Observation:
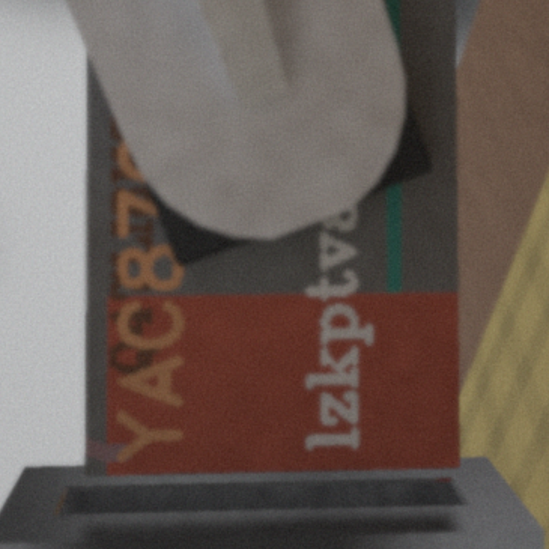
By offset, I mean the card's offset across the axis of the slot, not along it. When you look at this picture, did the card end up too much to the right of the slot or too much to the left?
right
